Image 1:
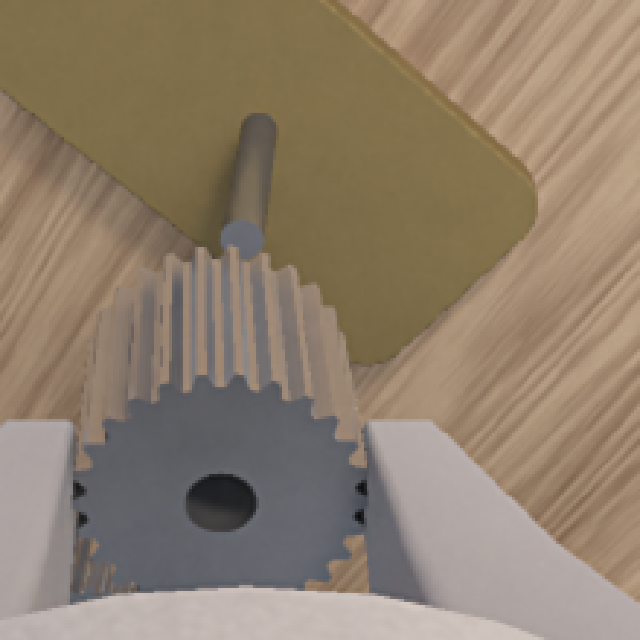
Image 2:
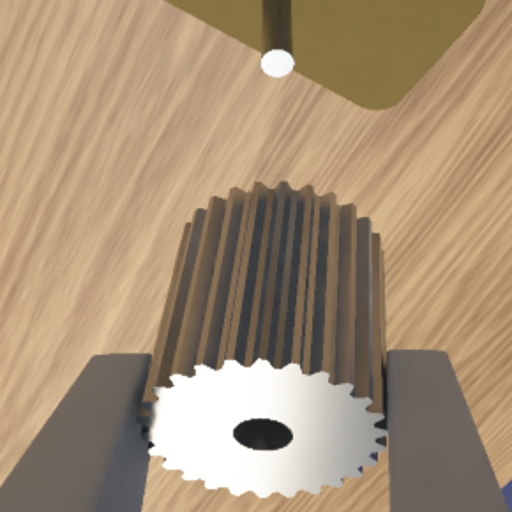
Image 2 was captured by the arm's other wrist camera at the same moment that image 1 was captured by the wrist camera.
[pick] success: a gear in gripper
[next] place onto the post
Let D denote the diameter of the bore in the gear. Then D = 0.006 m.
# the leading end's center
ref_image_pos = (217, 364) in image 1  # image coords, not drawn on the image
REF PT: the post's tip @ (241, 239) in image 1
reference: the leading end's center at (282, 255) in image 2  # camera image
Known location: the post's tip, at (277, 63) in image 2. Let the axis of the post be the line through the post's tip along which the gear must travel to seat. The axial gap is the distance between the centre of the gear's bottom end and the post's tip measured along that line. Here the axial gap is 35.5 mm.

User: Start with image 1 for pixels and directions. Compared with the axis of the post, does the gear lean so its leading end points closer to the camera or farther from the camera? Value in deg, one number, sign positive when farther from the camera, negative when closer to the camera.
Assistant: 1
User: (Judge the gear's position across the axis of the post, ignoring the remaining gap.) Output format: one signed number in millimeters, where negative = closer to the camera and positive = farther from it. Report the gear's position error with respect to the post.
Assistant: -4.1
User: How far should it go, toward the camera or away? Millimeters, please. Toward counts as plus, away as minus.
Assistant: -4.1 mm
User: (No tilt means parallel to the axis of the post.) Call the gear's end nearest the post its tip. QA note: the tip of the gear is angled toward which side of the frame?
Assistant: Left
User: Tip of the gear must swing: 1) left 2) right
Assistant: 2
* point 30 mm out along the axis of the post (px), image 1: (220, 371)
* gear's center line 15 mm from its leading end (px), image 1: (219, 450)
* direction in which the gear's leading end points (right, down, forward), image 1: [0.00, -0.56, 0.83]
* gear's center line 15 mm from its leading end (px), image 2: (270, 363)
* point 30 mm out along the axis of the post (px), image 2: (279, 199)
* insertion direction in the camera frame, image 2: [-0.08, -0.57, 0.82]
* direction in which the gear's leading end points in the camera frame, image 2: [0.02, -0.58, 0.81]
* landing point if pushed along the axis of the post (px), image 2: (279, 84)
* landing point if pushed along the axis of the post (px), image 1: (242, 207)
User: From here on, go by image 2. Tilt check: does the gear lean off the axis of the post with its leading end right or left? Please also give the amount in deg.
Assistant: 6 degrees right
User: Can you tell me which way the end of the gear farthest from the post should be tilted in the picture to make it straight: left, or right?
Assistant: Right
